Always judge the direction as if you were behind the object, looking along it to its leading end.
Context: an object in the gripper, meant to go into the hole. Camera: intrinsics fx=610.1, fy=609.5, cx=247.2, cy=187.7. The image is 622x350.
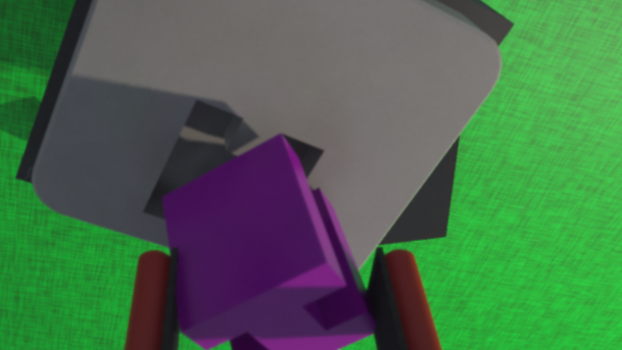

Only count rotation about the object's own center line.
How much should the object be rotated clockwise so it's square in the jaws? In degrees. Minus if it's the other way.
29
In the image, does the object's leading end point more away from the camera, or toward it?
Away
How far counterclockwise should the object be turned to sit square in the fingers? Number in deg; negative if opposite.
-29
